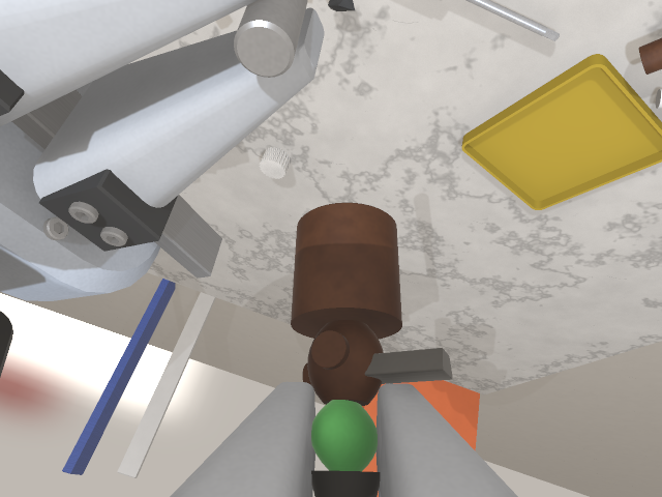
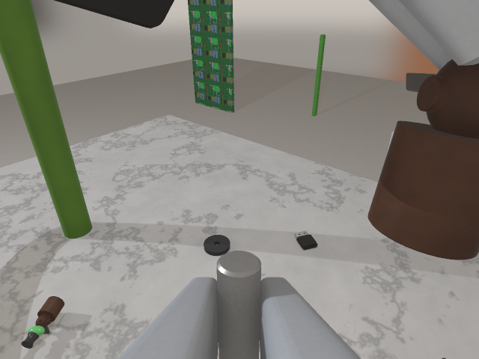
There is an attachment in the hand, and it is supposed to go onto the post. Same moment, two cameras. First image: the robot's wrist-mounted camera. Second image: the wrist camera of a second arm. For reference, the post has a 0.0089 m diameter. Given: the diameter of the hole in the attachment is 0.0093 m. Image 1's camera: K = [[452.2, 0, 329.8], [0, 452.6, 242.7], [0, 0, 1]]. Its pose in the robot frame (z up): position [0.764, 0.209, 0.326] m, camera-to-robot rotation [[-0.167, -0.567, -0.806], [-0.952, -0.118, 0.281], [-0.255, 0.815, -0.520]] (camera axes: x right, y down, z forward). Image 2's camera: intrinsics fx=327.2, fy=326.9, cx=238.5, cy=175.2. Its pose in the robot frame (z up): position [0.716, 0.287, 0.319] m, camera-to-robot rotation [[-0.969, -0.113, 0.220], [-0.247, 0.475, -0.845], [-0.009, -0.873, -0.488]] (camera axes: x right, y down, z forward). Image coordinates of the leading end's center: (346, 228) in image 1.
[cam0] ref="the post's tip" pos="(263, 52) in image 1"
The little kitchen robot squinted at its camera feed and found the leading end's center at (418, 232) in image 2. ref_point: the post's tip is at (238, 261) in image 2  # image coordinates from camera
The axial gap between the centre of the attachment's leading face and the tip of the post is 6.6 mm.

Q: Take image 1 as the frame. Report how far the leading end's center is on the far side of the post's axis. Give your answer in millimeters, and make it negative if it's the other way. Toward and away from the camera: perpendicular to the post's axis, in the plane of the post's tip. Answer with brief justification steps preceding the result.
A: Image 1: leading end at (346, 228), post at (263, 52)
Image 2: leading end at (418, 232), post at (238, 261)
Let g be the gap along the axis, d the offset away from image 1's camera, and s the offset to the right in image 1
s ≈ 18.3 mm
In image 1 it looks 23.7 mm out along the axis: 0.55 g + 0.81 d - 0.19 s = 23.7
In image 2 it looks 5.3 mm out along the axis: 0.83 g - 0.3 d + 0.46 s = 5.3
Solving: g = 6.7 mm, d = 29.0 mm
Answer: 29.0

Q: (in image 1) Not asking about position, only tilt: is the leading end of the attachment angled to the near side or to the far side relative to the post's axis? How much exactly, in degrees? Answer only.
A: near side, 8 degrees
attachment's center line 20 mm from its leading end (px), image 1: (346, 330)
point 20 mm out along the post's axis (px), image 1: (234, 145)
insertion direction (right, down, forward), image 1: [0.09, -0.80, 0.59]
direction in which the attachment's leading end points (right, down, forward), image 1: [0.02, -0.88, 0.47]
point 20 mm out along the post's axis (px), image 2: (238, 164)
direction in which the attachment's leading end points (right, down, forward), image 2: [-0.16, 0.94, 0.32]
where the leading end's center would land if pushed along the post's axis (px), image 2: (412, 261)
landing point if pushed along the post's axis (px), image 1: (348, 203)

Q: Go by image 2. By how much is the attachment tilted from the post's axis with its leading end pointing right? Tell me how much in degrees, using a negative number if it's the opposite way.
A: -9

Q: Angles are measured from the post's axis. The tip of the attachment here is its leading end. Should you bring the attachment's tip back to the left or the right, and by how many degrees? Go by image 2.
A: The right, 9°
